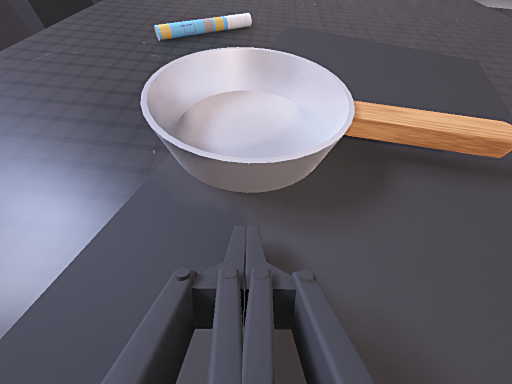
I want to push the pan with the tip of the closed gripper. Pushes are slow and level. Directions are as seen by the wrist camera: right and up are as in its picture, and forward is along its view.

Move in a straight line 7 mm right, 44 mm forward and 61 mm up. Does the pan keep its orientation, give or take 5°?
Yes.

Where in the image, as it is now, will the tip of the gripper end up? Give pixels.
(259, 144)
